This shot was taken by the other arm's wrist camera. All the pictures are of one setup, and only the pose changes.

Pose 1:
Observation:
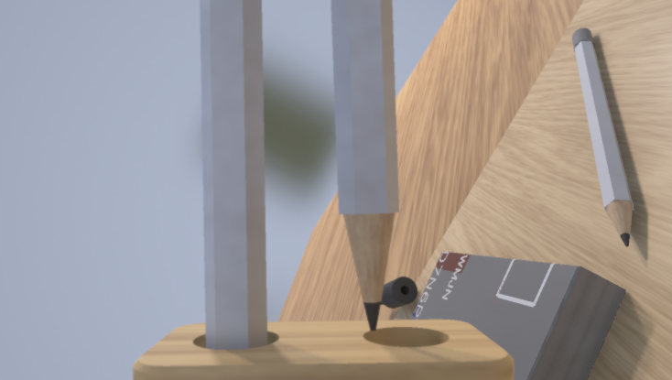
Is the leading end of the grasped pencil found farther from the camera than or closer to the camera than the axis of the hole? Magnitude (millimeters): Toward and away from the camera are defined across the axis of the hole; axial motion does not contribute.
Farther, 1.0 mm
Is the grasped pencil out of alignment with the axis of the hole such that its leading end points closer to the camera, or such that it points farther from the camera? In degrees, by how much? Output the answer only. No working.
Farther, 1.1°
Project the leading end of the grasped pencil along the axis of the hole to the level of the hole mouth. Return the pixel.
[373, 334]
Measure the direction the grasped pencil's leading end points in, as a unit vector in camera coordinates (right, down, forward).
[0.04, 1.00, 0.03]
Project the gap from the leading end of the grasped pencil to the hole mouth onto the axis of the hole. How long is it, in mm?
0.6 mm

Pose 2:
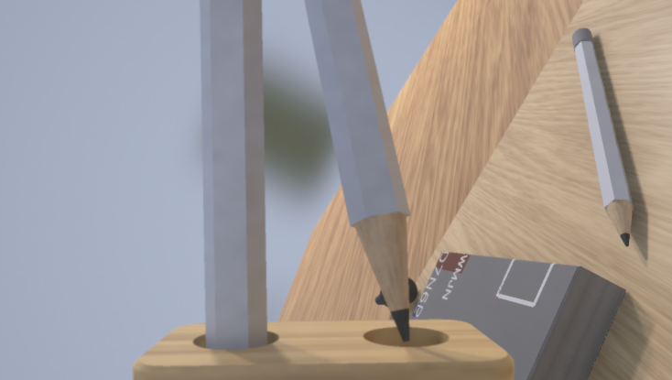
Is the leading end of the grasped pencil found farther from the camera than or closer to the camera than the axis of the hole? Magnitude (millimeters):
Closer, 4.2 mm
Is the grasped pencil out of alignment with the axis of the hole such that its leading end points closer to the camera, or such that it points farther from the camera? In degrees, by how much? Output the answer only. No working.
Closer, 13.0°
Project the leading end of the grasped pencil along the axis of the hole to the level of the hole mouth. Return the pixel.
[406, 343]
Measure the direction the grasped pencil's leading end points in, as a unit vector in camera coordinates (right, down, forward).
[0.18, 0.95, -0.24]
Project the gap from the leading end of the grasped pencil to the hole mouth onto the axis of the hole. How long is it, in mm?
0.3 mm

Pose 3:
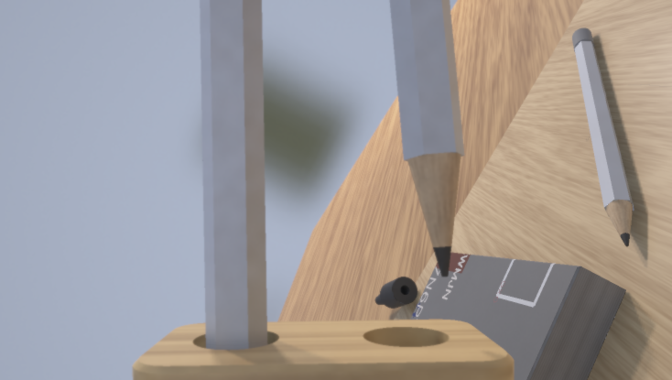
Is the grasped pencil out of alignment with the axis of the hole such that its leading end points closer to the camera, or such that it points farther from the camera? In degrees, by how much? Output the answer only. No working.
Closer, 3.9°
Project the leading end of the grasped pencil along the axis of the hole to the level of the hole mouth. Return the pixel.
[445, 336]
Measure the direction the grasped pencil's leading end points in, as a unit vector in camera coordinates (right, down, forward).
[0.08, 0.99, -0.07]
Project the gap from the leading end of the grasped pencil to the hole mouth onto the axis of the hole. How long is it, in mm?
8.3 mm

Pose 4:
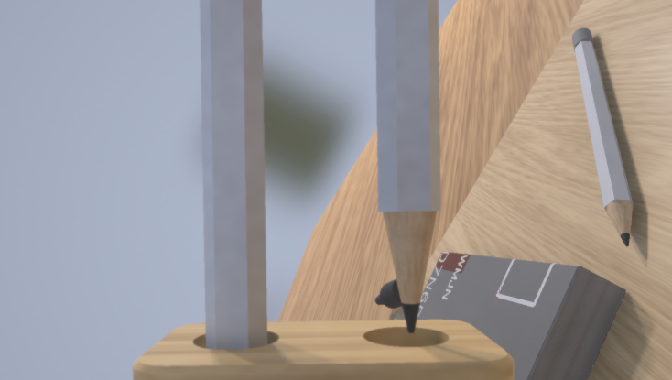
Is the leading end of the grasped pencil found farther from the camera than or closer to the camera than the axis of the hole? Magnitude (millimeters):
Closer, 1.2 mm
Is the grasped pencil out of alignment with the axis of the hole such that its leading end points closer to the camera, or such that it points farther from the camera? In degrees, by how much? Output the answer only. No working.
0.0°
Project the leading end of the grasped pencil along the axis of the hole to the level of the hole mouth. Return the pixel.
[411, 338]
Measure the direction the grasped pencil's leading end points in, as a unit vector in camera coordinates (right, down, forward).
[0.02, 1.00, 0.01]
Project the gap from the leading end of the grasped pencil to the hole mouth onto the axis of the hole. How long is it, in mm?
0.8 mm

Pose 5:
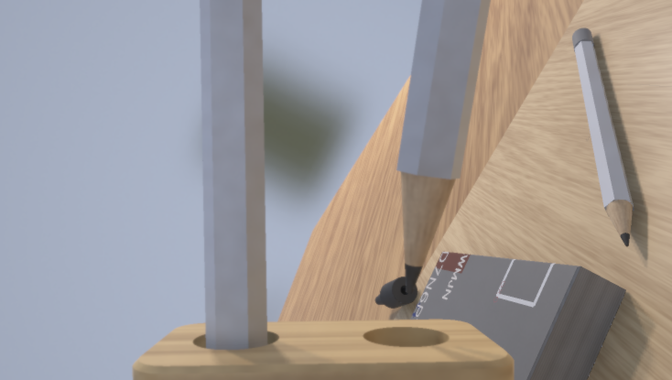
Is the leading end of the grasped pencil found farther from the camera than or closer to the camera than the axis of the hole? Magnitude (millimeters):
Farther, 0.2 mm
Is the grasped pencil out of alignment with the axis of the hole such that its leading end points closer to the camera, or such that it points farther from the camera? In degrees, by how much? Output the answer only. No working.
Farther, 8.5°
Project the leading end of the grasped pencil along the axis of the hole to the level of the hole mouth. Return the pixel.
[409, 335]
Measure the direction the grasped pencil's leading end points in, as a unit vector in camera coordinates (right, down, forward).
[-0.12, 0.98, 0.18]
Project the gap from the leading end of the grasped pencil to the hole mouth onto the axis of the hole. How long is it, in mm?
6.1 mm

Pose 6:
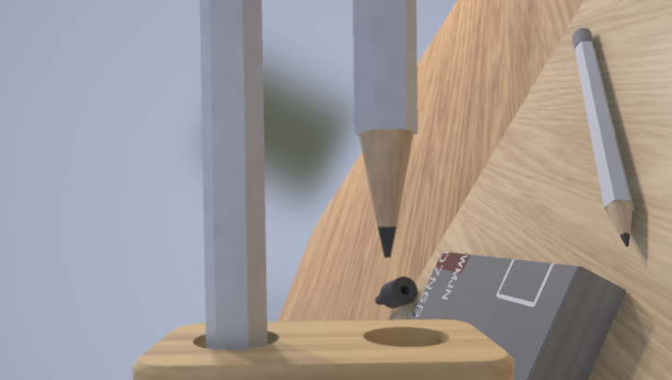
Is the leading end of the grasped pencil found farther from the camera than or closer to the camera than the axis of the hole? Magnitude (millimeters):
Closer, 2.7 mm
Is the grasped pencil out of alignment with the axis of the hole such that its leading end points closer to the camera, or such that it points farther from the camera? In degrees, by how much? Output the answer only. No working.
Closer, 0.7°
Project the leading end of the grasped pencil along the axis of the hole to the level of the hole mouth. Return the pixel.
[388, 340]
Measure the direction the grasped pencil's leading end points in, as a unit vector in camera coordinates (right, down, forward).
[0.01, 1.00, 0.00]
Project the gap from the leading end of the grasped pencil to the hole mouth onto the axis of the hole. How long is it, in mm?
11.3 mm

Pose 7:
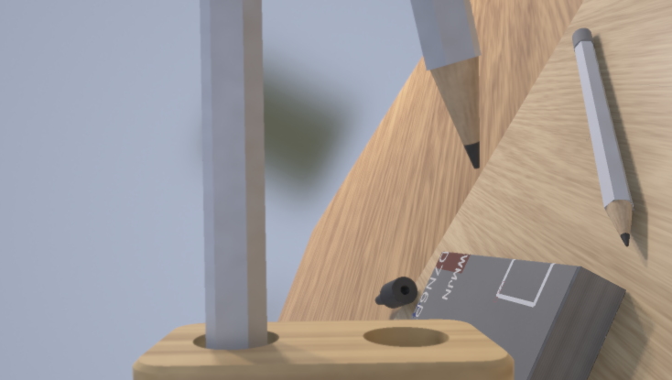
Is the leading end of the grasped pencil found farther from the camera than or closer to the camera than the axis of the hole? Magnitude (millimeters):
Farther, 13.1 mm
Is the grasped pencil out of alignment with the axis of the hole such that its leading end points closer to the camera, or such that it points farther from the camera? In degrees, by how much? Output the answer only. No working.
Farther, 14.6°
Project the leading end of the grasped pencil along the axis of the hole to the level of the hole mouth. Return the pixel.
[478, 319]
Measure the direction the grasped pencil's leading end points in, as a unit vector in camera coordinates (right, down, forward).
[0.27, 0.94, 0.21]
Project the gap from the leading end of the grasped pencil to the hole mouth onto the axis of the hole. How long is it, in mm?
24.1 mm
